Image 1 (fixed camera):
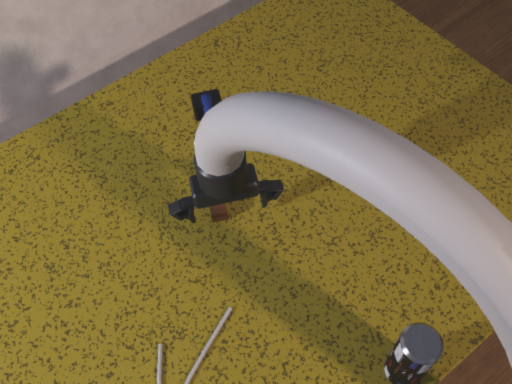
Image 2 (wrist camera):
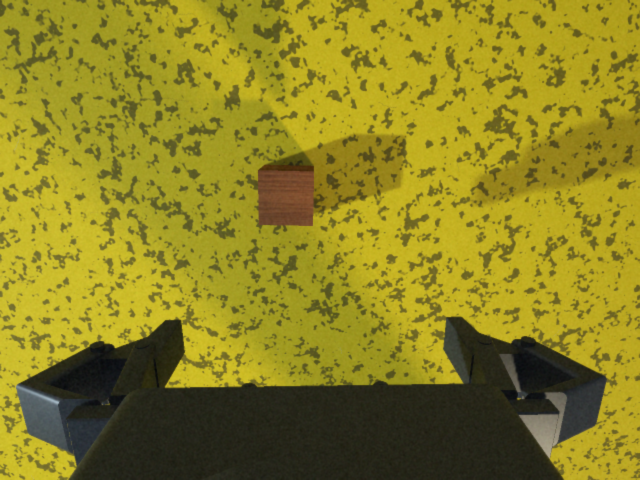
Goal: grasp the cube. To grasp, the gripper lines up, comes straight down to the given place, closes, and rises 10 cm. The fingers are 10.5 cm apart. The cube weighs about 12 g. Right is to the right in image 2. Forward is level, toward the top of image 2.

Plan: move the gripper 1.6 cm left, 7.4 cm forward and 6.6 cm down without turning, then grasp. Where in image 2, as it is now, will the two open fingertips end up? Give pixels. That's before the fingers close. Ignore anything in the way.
(178, 139) and (385, 138)

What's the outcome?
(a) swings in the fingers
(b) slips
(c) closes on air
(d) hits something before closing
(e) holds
c
